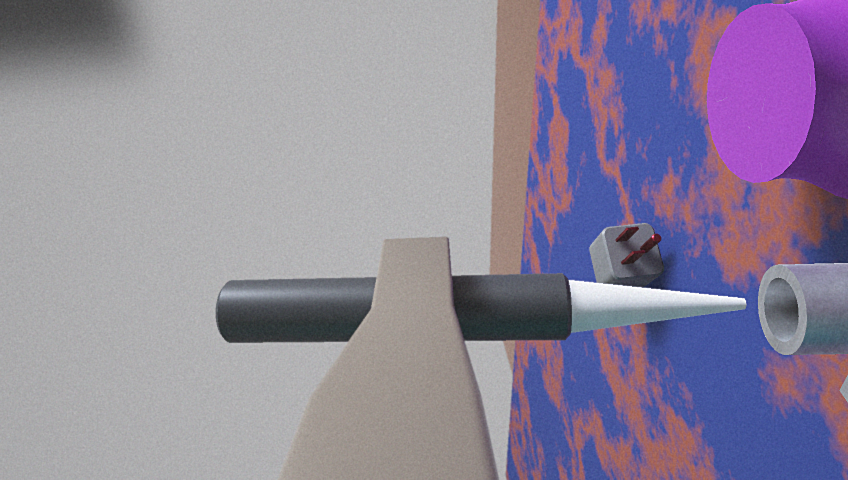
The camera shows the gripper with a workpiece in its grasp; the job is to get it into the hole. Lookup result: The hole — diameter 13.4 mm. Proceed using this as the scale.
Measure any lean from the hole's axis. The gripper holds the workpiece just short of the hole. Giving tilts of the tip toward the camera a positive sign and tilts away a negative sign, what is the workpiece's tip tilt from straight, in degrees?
+3°
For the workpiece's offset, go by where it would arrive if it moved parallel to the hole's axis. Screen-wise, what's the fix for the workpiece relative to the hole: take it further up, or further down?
Take it further down on the screen.
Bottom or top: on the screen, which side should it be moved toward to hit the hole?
bottom
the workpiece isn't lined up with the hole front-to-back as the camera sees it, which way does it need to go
forward, toward the camera
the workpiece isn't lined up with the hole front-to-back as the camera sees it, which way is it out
back, away from the camera
